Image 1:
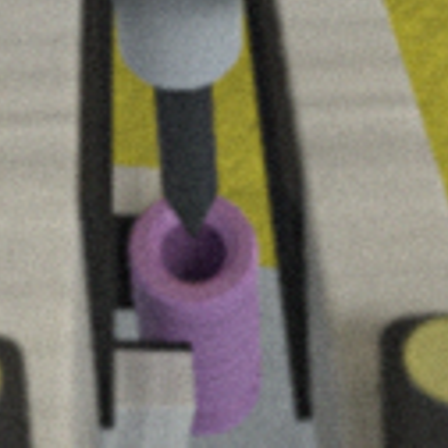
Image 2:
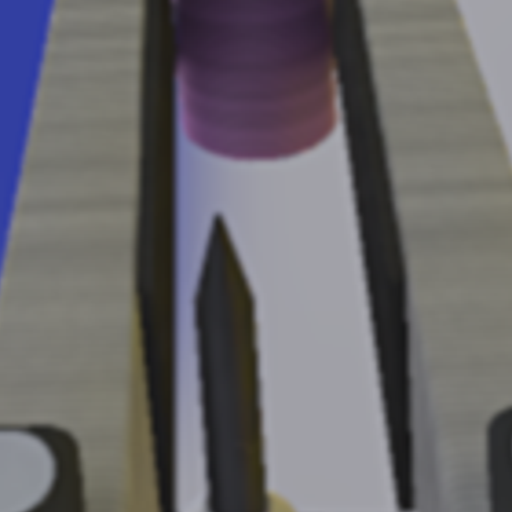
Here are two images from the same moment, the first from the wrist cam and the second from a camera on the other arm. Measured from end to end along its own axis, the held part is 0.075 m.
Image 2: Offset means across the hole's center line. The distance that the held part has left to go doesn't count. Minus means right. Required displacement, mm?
-3.6 mm

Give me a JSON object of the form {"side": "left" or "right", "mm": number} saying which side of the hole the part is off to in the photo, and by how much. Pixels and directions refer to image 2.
{"side": "left", "mm": 3.6}

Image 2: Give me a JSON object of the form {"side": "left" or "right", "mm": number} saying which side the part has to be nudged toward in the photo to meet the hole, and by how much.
{"side": "right", "mm": 3.6}
